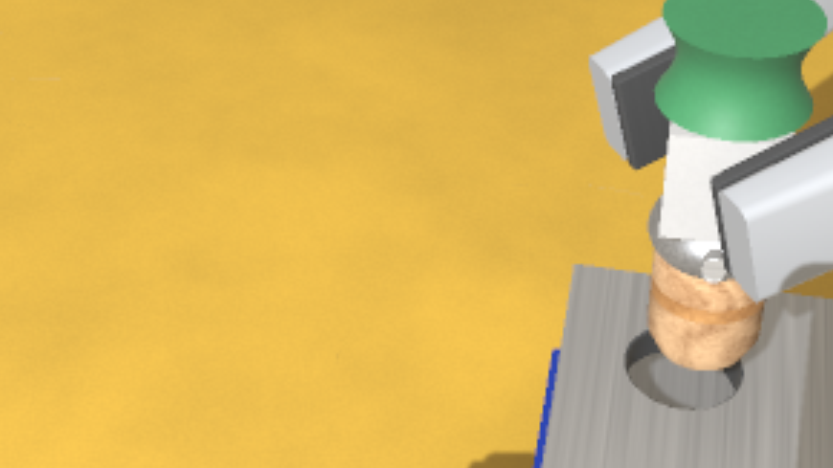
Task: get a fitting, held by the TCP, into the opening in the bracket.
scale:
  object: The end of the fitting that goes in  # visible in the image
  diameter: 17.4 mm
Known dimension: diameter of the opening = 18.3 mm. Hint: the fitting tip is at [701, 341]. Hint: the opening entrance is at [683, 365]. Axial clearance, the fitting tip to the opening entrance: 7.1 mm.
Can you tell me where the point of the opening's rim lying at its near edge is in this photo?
[675, 406]
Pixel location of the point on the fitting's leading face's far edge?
[706, 314]
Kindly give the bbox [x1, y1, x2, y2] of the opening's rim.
[626, 325, 740, 408]
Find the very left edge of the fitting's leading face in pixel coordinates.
[657, 334]
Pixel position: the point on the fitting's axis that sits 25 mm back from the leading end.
[718, 211]
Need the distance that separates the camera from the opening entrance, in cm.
26.4 cm
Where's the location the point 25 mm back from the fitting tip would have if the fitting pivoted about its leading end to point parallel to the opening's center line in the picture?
[726, 220]
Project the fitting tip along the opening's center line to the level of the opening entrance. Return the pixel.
[694, 373]
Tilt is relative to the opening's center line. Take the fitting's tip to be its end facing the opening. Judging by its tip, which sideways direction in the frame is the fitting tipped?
Right
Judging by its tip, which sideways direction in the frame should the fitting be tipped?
Left
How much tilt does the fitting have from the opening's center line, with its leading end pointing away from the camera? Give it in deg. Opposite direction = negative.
-4
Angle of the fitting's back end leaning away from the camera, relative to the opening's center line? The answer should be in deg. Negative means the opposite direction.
4
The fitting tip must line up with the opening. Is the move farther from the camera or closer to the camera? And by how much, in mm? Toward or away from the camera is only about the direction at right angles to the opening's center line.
1.1 mm farther
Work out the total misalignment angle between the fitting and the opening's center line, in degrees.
5
